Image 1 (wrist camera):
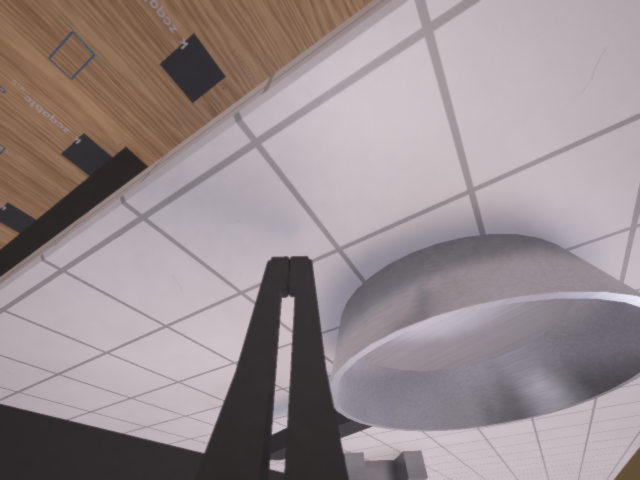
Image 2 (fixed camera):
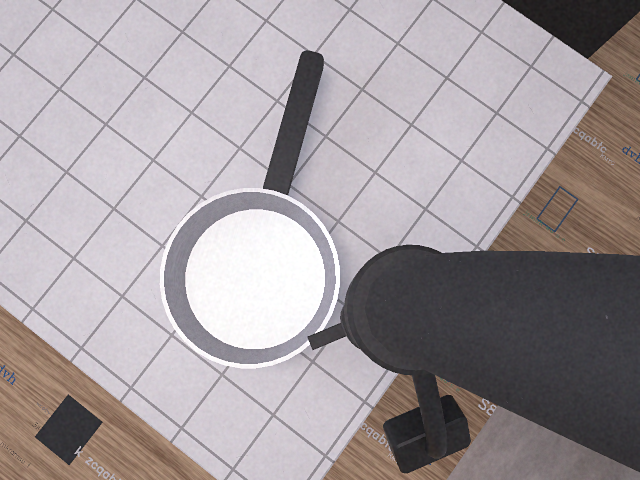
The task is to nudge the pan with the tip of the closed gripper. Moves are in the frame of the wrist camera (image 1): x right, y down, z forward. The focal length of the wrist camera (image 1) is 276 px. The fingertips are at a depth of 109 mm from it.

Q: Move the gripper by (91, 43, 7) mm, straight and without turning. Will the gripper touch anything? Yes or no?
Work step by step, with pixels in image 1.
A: Path of the gripper's tip: (290, 261) to (508, 361)
Height above the table: 16 mm to 42 mm
After 33 mm, a finger hits the pan at (394, 332).
Answer: Yes

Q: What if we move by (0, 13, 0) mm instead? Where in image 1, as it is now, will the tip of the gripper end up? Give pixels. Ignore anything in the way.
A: (289, 295)

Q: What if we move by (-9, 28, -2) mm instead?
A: (267, 333)
